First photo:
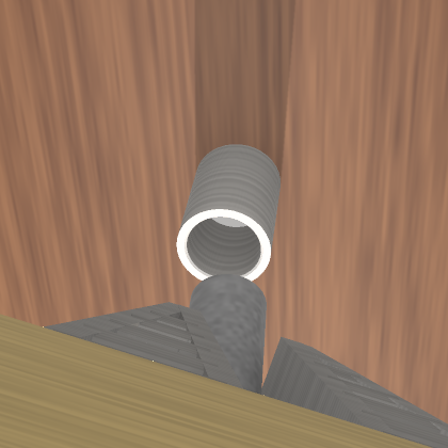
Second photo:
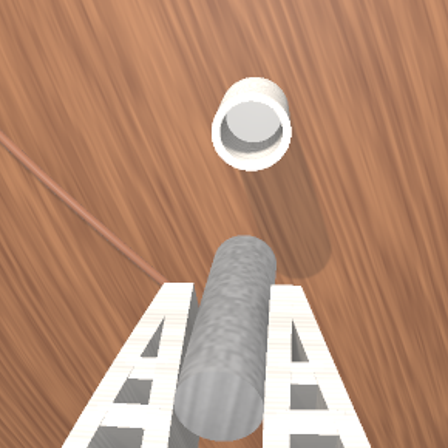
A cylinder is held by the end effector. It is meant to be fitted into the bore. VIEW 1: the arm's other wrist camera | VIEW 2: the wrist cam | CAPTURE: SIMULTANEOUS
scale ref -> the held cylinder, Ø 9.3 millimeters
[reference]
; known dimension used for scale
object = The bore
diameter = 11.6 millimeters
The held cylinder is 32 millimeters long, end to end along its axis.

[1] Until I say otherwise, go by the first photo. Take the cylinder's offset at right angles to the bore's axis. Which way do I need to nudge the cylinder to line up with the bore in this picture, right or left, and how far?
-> Left, 2.1 mm
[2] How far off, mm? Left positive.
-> -2.1 mm
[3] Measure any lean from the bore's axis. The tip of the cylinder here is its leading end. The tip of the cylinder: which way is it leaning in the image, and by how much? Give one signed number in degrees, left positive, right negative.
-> 3°
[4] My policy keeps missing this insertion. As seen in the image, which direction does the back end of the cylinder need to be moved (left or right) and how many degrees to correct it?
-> Left, 3 degrees
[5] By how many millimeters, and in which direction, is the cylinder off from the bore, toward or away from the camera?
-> 12.4 mm toward the camera
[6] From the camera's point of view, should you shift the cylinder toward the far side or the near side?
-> The far side
